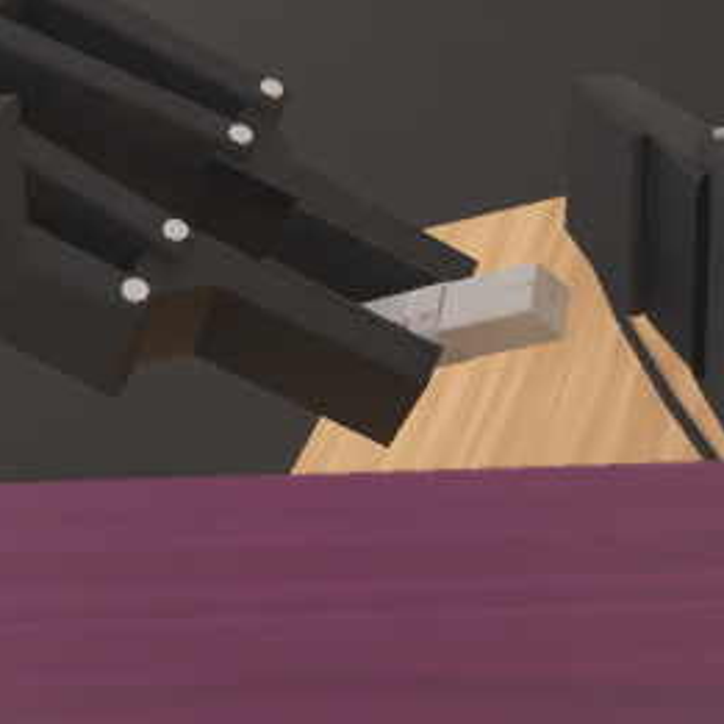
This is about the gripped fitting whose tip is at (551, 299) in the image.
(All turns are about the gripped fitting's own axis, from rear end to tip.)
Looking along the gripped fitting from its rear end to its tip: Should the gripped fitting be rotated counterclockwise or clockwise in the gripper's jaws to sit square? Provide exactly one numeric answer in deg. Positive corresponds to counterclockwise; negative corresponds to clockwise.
14
